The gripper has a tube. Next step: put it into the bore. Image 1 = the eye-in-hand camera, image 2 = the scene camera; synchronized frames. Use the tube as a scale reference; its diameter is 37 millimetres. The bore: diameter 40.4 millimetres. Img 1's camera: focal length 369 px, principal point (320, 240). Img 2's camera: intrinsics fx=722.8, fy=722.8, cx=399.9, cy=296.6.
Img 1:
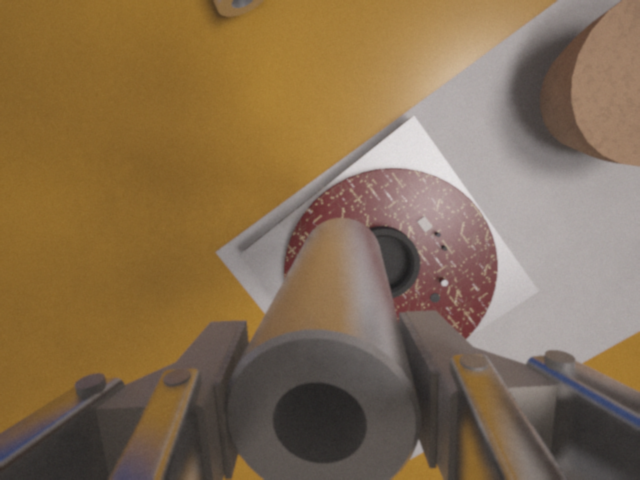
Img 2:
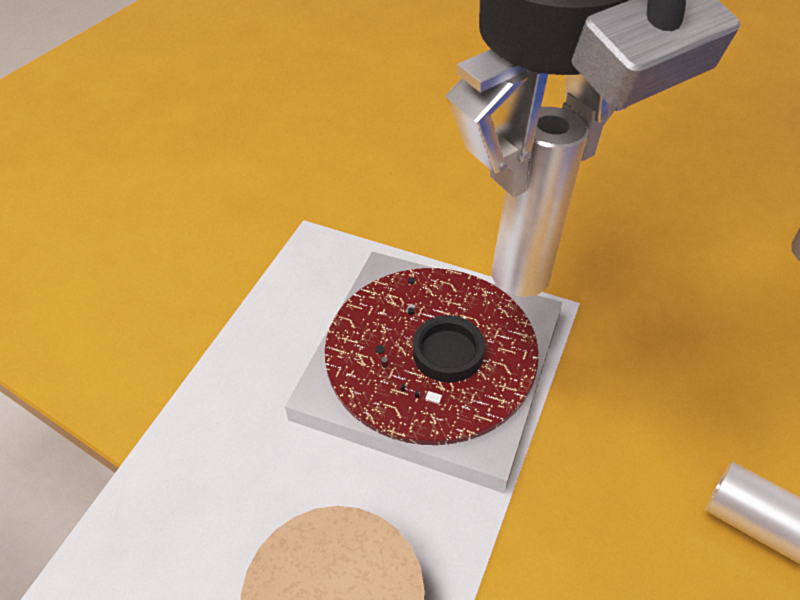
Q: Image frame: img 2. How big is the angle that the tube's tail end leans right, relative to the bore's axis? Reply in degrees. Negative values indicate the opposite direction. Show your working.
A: Tip at (520, 275)
50 mm back along its center line: (533, 215)
If it were straight, that would be at (530, 217)
The difference has a component of 3.4 px right
At about 1.74 px/mm, that's 3.4 / 1.74 = 2.0 mm
Its tail end leans asin(2.0 / 50) = 2° that way, so its tip points left
Answer: 2
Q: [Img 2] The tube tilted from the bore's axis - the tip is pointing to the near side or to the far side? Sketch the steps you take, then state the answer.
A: Tip at (520, 275)
50 mm back along its center line: (533, 215)
If it were straight, that would be at (530, 217)
The difference has a component of 2.9 px to the far side
At about 1.17 px/mm, that's 2.9 / 1.17 = 2.5 mm
Its tail end leans asin(2.5 / 50) = 3° that way, so its tip points to the near side
Answer: Near side
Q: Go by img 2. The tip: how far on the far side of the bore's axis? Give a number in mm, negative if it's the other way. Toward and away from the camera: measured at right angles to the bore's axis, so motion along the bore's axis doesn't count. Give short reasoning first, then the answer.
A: Img 2: tip at (520, 275), bore at (448, 343)
Img 1: tip at (341, 256), bore at (383, 265)
Let g be the gap along the axis, d the offset away from img 2's camera, and s the offset to the right in img 2
s ≈ 43.3 mm
In img 2 it looks 45.4 mm out along the axis: 0.6 g + 0.8 d - 0.05 s = 45.4
In img 1 it looks -16.0 mm across the axis (right is positive): -0.91 d - 0.42 s = -16.0
Solving: g = 82.5 mm, d = -2.4 mm
Answer: -2.4
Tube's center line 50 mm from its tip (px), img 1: (336, 296)
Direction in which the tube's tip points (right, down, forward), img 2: [-0.03, 0.68, 0.73]
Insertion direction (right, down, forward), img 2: [0.02, 0.65, 0.76]
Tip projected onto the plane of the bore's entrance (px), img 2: (508, 352)
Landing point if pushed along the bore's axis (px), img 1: (338, 224)
